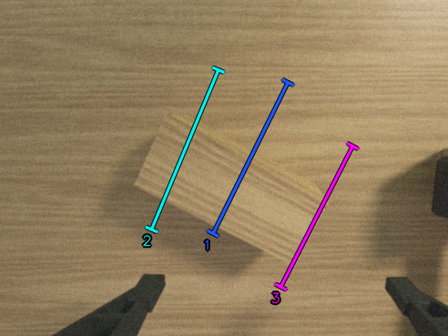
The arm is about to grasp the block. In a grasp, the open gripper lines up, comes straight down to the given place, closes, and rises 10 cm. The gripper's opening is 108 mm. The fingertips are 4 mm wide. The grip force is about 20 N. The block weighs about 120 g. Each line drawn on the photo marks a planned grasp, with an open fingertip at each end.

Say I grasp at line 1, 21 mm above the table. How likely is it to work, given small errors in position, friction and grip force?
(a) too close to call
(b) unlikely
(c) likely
c
